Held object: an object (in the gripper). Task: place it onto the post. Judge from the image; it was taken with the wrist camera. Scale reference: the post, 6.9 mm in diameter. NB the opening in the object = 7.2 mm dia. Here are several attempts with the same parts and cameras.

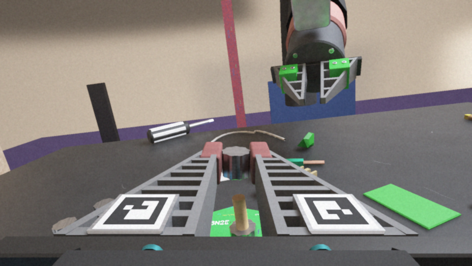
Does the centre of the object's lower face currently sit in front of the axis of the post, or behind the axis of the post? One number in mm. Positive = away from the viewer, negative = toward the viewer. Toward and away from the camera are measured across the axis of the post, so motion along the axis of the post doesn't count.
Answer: 4.2
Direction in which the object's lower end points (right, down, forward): [0.00, 0.97, 0.26]

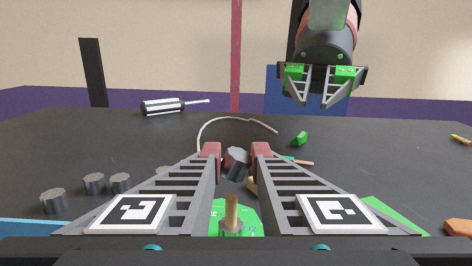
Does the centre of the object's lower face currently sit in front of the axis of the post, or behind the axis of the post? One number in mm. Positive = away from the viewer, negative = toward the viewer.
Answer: 2.9
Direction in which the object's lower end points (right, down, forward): [-0.39, 0.84, 0.37]

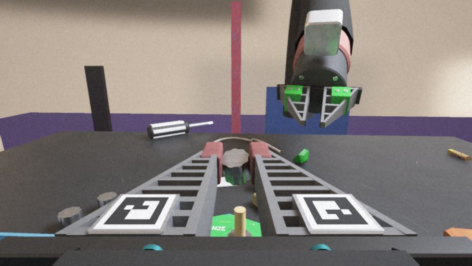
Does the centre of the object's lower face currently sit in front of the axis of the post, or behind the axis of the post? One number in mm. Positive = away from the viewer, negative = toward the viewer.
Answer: -3.3
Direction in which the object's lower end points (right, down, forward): [0.13, 0.82, 0.56]

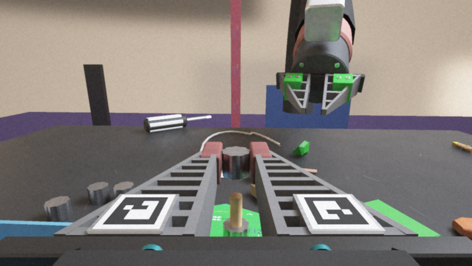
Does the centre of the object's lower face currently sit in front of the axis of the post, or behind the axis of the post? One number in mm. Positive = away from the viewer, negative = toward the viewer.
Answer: 0.0
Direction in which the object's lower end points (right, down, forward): [0.00, 0.97, 0.26]

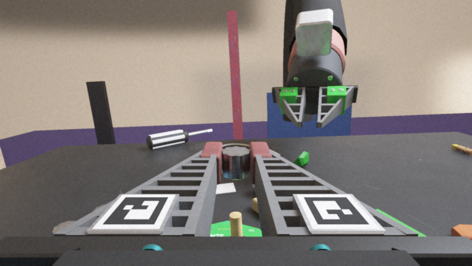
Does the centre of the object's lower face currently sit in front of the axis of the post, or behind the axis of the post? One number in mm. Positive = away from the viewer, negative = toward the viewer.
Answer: -2.6
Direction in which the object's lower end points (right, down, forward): [0.00, 0.97, 0.26]

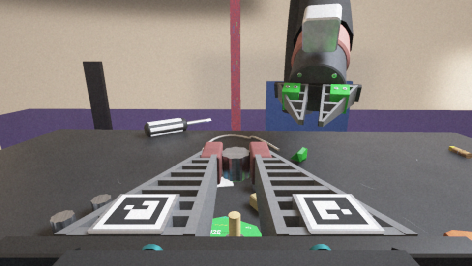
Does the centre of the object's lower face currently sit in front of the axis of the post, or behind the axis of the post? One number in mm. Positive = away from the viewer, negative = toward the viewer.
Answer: -1.0
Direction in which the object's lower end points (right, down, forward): [0.03, 0.94, 0.34]

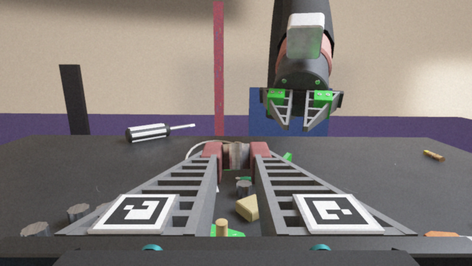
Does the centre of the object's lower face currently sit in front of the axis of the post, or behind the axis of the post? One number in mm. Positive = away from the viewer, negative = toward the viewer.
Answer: -0.5
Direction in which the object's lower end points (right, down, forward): [0.03, 0.99, -0.10]

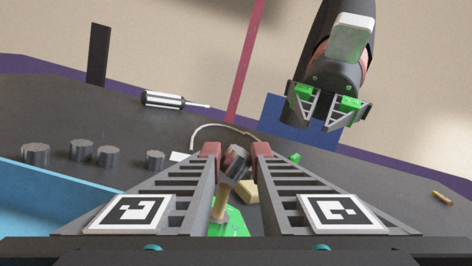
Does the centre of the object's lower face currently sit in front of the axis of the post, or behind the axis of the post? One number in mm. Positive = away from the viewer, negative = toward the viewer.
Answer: 2.4
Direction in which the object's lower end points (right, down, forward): [-0.55, 0.80, 0.23]
